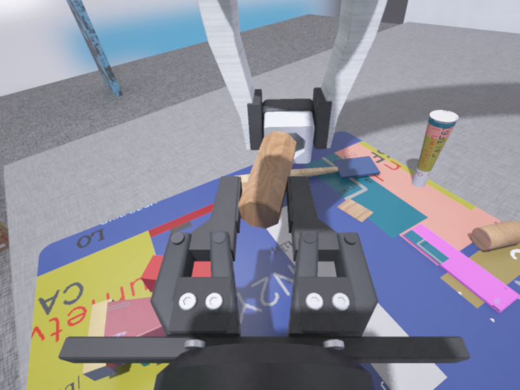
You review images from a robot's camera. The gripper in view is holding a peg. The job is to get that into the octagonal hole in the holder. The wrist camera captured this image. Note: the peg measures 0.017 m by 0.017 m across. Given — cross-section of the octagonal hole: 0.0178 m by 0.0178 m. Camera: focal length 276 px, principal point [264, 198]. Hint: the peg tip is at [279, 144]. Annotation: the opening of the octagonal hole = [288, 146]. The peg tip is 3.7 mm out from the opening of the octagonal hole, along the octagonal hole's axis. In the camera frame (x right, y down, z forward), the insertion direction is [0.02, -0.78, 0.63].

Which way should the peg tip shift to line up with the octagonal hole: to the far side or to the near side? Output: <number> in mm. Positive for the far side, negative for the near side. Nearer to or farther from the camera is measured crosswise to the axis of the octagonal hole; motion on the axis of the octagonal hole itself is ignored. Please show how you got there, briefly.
Tip at [279, 144], octagonal hole at [288, 146]
Gap along the axis ≈ 3.7 mm
Pushed straight in, it lands at [279, 140]
Its miss has a component of 6.4 px to the near side
Scale that way ≈ 1.47 px/mm
Offset = 6.4 / 1.47 = 4.4 mm
=> 4.4
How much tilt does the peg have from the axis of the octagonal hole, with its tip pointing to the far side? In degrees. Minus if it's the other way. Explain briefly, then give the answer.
Tip at [279, 144]
30 mm back along its center line: [267, 184]
If it were straight, that would be at [280, 188]
The difference has a component of 3.0 px to the near side
At about 1.48 px/mm, that's 3.0 / 1.48 = 2.0 mm
Its tail end leans asin(2.0 / 30) = 4° that way, so its tip points to the far side
=> 4
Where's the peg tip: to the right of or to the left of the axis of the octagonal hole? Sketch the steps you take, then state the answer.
Tip at [279, 144], octagonal hole at [288, 146]
Gap along the axis ≈ 3.7 mm
Pushed straight in, it lands at [279, 140]
Its miss has a component of 8.6 px left
Scale that way ≈ 1.87 px/mm
Offset = 8.6 / 1.87 = 4.6 mm
=> left
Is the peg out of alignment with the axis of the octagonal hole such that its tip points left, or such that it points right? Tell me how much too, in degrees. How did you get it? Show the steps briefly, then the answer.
Tip at [279, 144]
30 mm back along its center line: [267, 184]
If it were straight, that would be at [280, 188]
The difference has a component of 12.9 px left
At about 2.21 px/mm, that's 12.9 / 2.21 = 5.8 mm
Its tail end leans asin(5.8 / 30) = 11° that way, so its tip points right
=> right, 11°
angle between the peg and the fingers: 13°
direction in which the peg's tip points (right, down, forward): [0.22, -0.72, 0.65]
